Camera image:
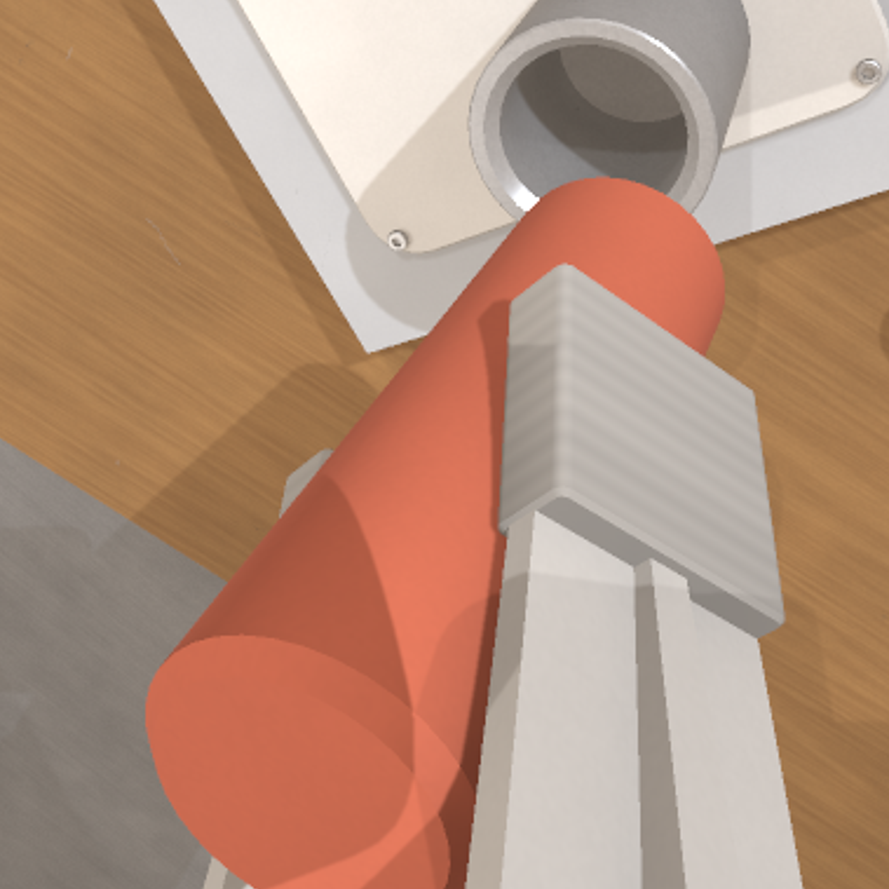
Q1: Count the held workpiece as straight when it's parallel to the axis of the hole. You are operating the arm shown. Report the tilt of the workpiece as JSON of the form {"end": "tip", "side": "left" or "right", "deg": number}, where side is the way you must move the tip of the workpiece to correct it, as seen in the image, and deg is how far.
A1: {"end": "tip", "side": "left", "deg": 5}
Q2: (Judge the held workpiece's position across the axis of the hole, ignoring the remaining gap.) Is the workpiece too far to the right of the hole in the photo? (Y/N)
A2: Y
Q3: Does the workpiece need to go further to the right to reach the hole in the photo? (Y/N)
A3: N
